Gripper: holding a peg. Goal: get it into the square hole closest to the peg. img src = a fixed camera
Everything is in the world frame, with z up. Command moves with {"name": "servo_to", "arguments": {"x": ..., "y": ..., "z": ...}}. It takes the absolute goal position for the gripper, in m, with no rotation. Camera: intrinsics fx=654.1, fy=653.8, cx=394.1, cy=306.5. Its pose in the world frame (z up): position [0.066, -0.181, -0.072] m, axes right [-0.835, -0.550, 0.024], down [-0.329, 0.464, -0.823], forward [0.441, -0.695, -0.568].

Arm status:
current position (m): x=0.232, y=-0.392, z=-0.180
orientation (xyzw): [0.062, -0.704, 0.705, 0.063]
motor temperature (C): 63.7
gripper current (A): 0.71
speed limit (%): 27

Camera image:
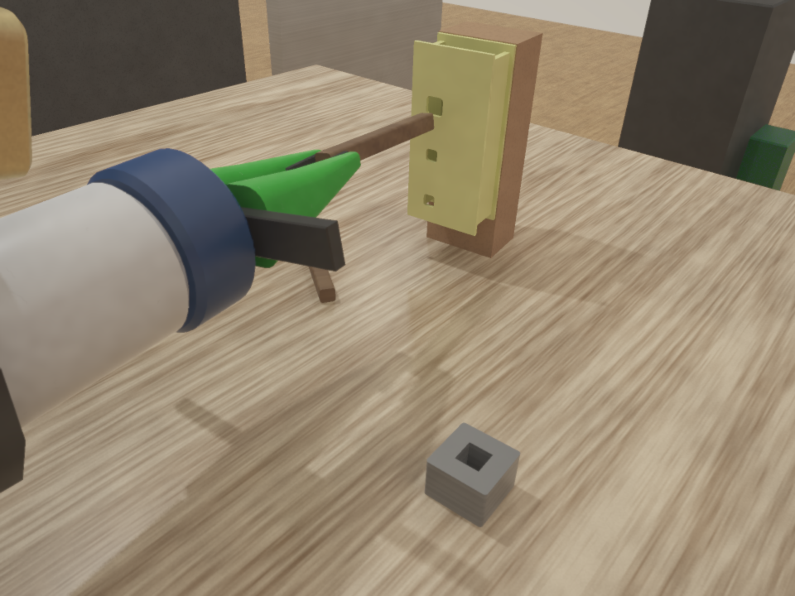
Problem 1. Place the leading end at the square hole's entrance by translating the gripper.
{"name": "servo_to", "arguments": {"x": 0.233, "y": -0.400, "z": -0.175}}
